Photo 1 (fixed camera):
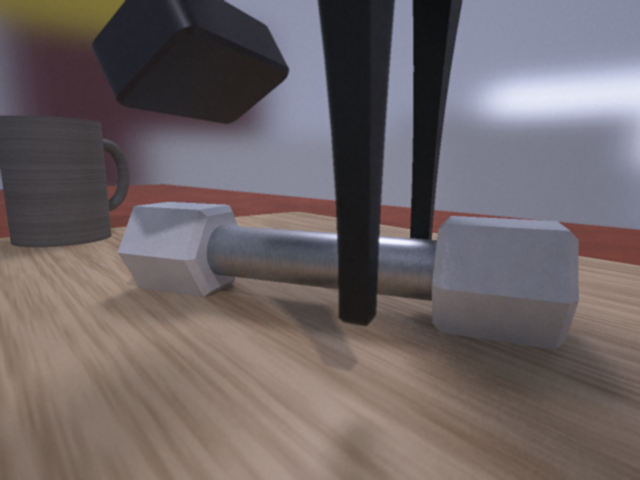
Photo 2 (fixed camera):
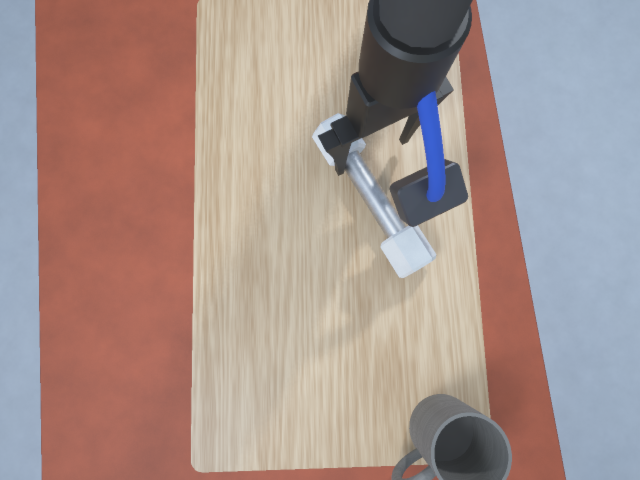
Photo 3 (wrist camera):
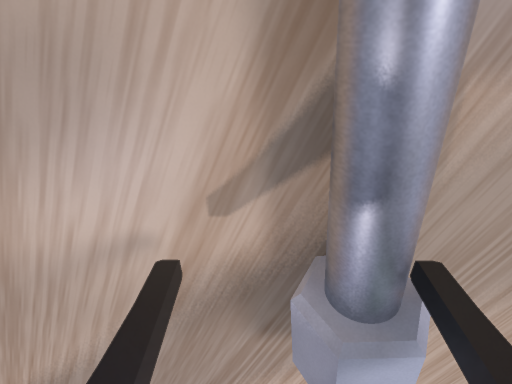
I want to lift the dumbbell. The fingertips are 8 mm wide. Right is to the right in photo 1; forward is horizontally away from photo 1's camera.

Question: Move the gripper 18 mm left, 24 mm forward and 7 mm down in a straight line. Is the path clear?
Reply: Yes.
